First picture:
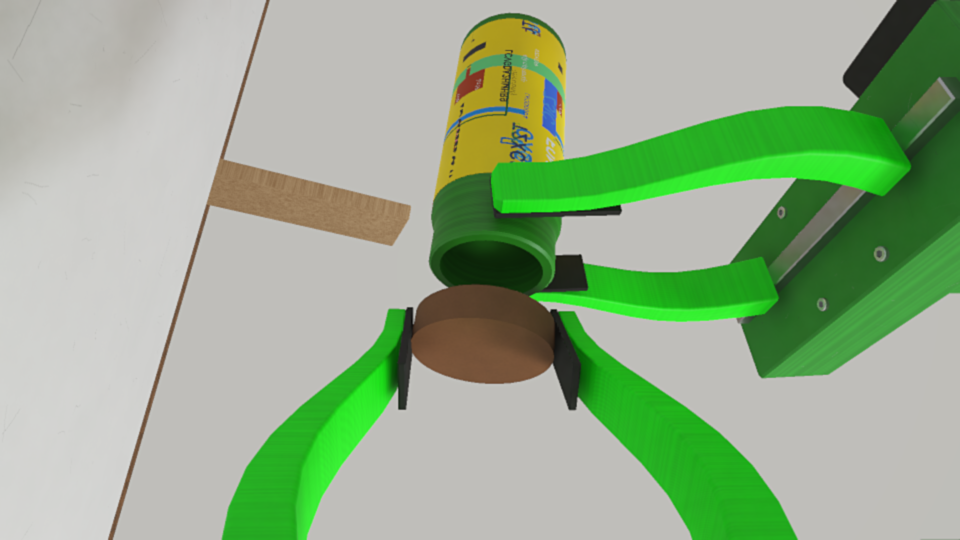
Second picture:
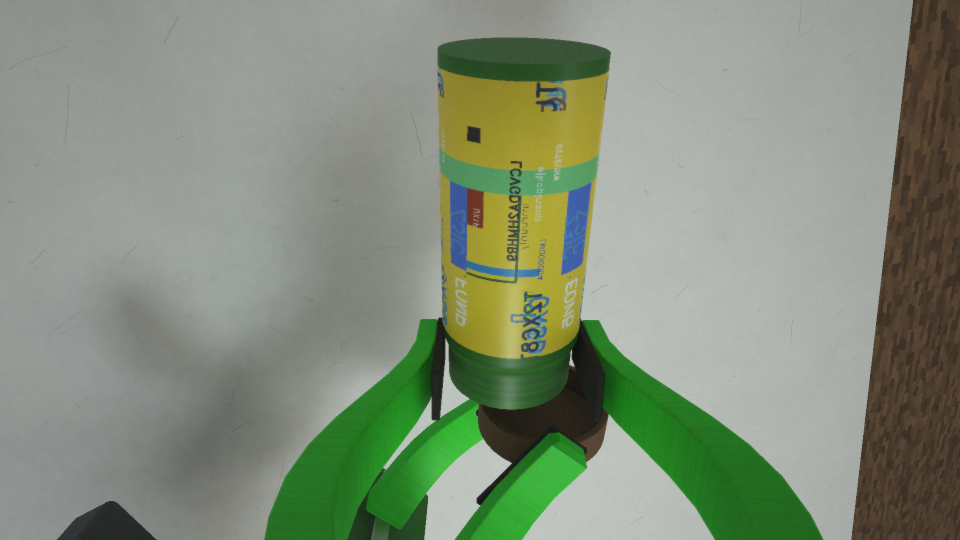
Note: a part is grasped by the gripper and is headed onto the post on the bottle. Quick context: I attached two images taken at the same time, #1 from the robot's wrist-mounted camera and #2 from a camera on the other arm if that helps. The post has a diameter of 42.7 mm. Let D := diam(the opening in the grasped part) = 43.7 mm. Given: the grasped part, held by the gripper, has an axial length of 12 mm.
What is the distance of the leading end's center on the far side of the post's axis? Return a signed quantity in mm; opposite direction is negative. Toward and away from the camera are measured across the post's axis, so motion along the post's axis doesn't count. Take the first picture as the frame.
13.7
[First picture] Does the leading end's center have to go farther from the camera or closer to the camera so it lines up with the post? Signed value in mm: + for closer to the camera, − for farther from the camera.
13.7
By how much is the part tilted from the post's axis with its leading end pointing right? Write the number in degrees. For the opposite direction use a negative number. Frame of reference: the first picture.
0
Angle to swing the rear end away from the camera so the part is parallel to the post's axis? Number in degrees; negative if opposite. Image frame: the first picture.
2
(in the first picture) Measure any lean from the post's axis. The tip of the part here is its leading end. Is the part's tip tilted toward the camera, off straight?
No.
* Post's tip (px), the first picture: (491, 270)
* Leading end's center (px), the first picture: (484, 322)
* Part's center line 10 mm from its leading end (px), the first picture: (482, 348)
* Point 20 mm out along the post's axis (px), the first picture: (485, 323)
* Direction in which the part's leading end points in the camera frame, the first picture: [0.09, -0.82, 0.57]
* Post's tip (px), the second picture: (508, 370)
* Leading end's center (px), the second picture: (543, 397)
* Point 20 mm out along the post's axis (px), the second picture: (506, 412)
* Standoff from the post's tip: 12.6 mm
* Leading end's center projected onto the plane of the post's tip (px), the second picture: (546, 370)
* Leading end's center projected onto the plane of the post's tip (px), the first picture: (488, 291)
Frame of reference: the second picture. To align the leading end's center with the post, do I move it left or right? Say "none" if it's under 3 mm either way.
Left
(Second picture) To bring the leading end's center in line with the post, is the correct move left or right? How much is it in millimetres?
Left, 13.6 mm
